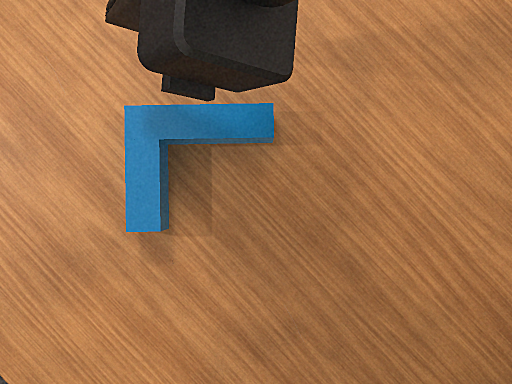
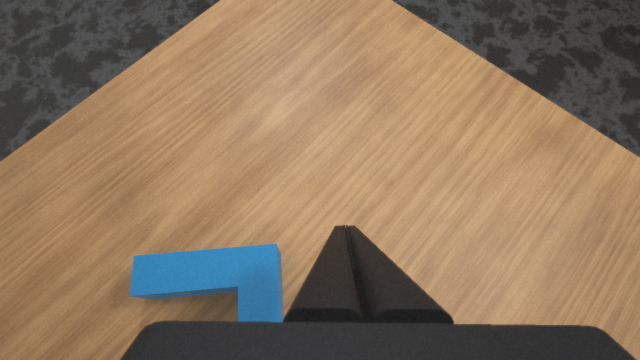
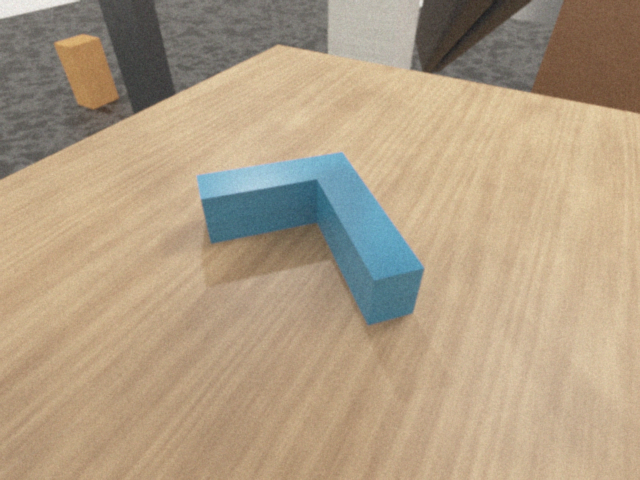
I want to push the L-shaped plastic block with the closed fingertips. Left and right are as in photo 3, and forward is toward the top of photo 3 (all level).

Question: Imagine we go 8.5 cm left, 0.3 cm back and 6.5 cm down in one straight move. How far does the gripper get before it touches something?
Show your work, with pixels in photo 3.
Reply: Path of the gripper's tip: (426, 56) to (247, 183)
Height above the table: 7.6 cm to 1.1 cm
After 7.3 cm, a finger hits the L-shaped plastic block at (300, 163).
Answer: About 7.3 cm
